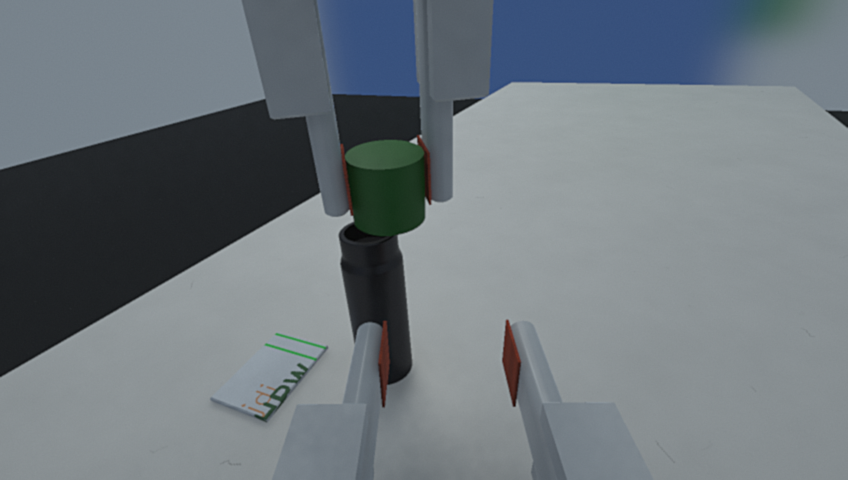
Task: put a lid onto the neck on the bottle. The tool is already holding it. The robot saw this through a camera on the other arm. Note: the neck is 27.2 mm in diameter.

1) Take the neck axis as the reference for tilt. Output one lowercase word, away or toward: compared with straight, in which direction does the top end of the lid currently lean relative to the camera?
toward

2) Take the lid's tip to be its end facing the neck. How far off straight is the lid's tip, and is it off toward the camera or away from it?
4°, away from the camera

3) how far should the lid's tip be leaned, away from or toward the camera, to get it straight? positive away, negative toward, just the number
-4°

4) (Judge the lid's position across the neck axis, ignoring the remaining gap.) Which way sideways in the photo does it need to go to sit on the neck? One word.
left

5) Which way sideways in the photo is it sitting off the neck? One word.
right

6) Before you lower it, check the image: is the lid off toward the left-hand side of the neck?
No
